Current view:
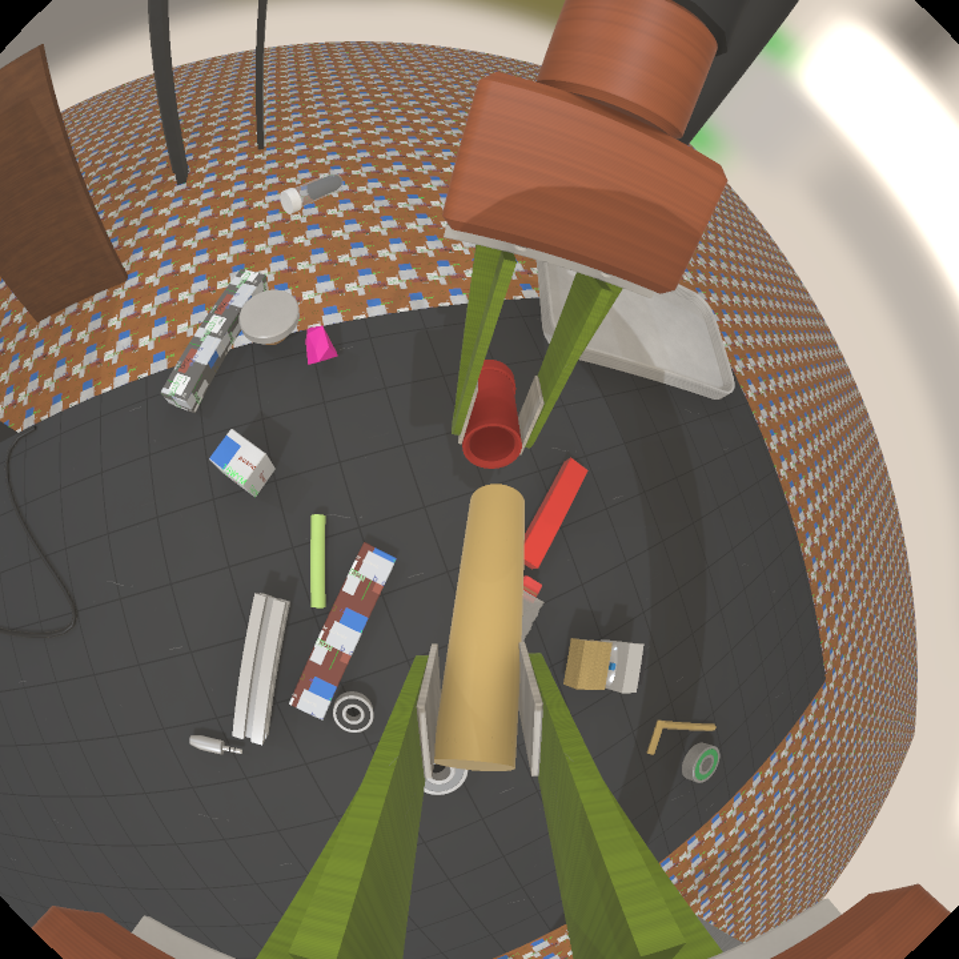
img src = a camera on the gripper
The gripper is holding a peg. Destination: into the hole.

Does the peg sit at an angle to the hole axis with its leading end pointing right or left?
Right

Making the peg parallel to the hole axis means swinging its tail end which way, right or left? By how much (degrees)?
6° right

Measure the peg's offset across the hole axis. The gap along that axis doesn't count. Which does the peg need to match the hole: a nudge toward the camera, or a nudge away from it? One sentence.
It needs a nudge away from the camera.

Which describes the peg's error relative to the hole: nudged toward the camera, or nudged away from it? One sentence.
It's nudged toward the camera.

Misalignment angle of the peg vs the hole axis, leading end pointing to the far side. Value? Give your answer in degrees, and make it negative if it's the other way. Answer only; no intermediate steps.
5

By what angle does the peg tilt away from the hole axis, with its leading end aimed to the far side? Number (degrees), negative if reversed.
5

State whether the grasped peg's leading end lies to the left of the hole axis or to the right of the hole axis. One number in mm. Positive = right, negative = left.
0.7

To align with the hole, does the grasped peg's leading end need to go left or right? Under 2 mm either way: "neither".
neither

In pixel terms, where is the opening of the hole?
(492, 447)

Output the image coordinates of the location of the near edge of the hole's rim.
(491, 429)

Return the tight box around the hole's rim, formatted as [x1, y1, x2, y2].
[469, 429, 515, 463]

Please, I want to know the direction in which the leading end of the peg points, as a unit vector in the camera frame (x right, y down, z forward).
[0.08, -0.65, 0.75]

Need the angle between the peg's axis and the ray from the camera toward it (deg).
45

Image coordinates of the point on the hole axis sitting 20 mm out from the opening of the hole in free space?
(494, 475)

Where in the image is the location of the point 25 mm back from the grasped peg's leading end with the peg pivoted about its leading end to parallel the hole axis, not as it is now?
(500, 555)

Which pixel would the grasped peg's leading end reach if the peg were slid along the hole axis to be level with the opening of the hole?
(492, 434)
